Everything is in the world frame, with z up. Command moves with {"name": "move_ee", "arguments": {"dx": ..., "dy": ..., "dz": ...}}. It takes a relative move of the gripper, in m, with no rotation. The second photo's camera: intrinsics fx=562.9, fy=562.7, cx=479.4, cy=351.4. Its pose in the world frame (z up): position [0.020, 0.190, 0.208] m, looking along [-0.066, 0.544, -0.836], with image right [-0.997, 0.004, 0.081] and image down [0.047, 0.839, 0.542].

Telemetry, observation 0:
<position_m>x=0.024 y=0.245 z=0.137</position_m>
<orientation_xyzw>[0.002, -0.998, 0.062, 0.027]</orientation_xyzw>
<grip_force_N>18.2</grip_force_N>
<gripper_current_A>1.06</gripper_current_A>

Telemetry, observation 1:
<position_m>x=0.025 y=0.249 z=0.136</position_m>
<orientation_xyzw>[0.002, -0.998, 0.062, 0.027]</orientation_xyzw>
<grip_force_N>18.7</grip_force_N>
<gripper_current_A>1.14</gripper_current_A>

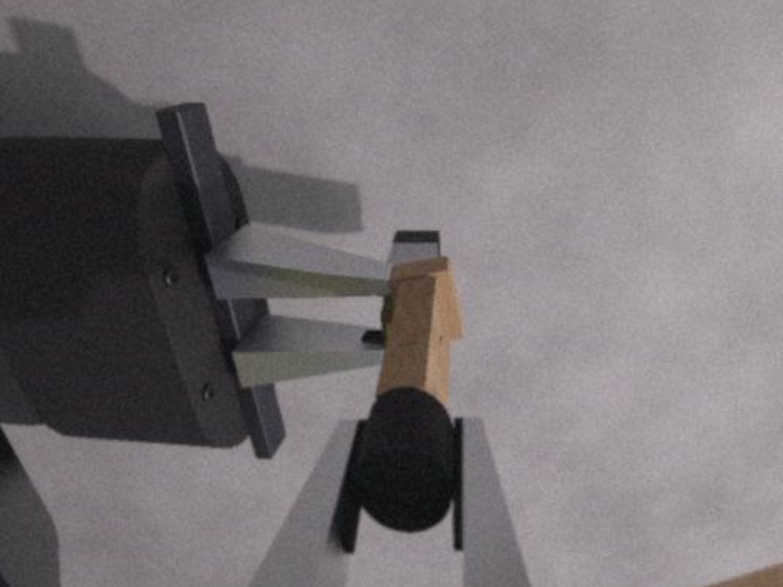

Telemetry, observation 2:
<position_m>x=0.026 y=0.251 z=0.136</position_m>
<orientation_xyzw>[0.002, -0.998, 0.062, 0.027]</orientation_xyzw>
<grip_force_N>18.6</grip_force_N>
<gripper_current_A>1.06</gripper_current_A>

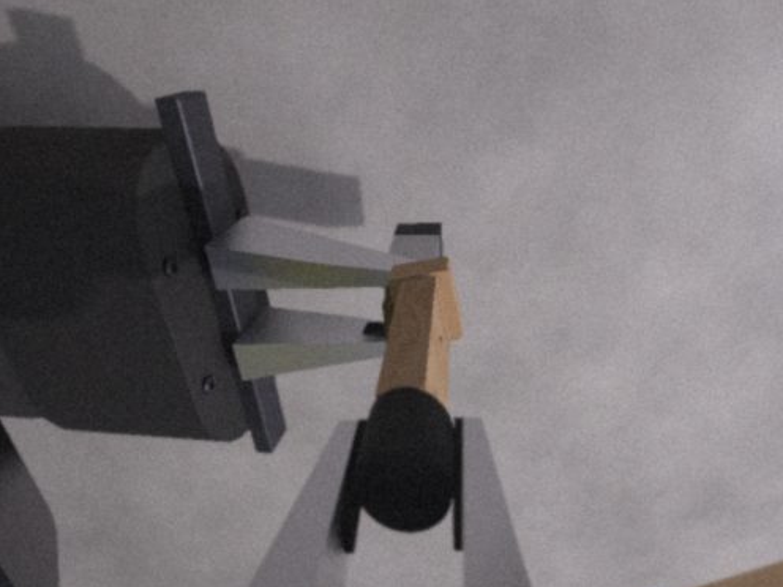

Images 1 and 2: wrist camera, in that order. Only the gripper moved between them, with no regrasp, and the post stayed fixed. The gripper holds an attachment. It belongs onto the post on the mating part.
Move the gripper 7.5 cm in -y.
{"name": "move_ee", "arguments": {"dx": 0.000, "dy": -0.075, "dz": 0.000}}
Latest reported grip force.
18.6 N
